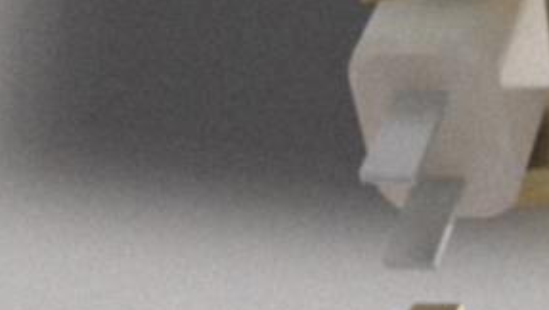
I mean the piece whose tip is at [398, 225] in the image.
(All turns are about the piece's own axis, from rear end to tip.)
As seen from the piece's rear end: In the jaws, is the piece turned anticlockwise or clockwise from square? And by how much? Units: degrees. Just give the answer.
Anticlockwise, 11°
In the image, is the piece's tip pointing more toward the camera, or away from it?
Toward
